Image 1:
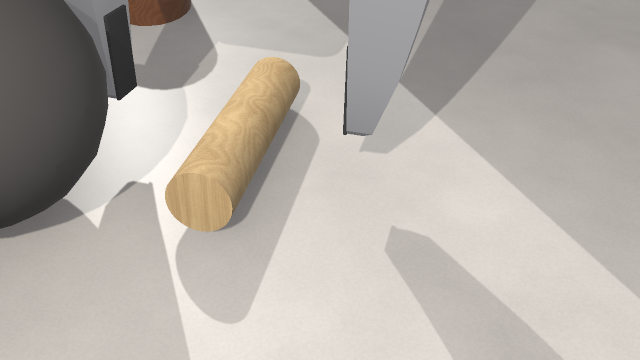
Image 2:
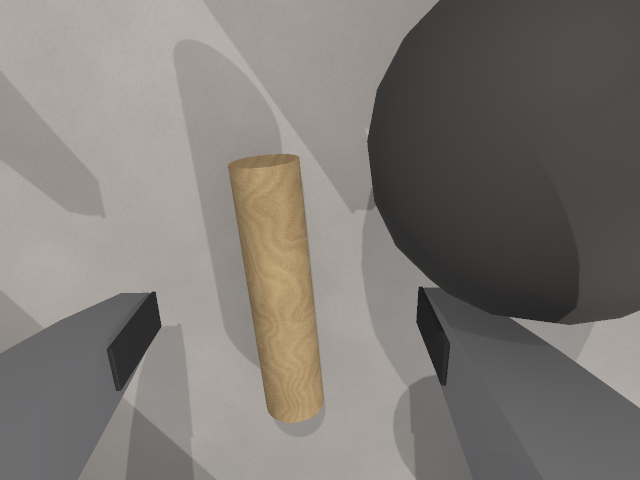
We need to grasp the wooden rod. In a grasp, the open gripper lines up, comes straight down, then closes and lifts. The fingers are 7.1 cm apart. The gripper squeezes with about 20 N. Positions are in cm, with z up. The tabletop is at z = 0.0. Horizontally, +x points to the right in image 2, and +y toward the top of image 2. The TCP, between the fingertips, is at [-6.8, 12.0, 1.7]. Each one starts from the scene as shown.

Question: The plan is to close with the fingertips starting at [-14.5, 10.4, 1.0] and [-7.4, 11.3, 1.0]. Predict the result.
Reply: A finger hits the wooden rod on the way in.

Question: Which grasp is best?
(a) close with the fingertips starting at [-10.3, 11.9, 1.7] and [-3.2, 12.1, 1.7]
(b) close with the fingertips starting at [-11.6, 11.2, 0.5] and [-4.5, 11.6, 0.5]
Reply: (b)

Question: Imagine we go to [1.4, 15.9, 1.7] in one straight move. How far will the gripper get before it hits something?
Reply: About 0.4 cm

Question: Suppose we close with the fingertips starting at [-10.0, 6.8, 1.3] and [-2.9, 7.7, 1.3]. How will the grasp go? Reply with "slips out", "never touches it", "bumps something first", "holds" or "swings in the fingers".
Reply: never touches it

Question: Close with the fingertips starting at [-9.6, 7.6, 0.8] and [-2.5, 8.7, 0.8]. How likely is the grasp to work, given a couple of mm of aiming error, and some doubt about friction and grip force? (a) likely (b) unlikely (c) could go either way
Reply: a
